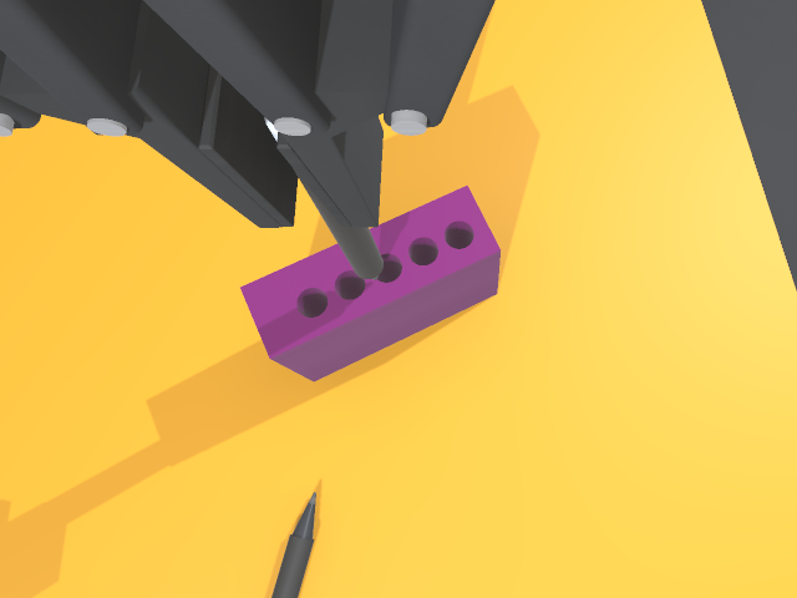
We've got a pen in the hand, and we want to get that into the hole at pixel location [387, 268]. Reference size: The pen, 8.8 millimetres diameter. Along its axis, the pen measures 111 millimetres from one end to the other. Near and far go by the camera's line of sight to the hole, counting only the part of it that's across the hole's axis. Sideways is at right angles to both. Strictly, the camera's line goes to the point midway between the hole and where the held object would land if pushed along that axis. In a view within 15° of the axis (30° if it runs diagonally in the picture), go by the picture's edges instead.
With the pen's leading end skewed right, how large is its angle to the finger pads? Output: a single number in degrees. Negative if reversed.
-4
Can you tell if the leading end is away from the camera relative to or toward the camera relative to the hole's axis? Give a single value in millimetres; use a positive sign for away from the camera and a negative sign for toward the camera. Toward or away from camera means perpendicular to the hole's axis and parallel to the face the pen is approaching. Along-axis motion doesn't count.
-2
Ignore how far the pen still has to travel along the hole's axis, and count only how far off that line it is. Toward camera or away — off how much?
2 mm toward the camera.
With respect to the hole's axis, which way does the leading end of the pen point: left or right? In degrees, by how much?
0°
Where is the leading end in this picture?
(375, 278)
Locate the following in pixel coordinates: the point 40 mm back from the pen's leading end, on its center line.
(355, 239)
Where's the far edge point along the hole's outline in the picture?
(380, 255)
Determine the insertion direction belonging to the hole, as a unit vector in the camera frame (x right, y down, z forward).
[-0.05, 0.28, 0.96]
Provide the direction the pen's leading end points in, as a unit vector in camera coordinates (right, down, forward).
[-0.05, 0.30, 0.95]
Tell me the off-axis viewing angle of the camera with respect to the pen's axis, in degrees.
17°
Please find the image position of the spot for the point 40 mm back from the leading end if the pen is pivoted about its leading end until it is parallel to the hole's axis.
(354, 241)
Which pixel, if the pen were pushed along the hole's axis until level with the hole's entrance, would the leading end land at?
(376, 280)
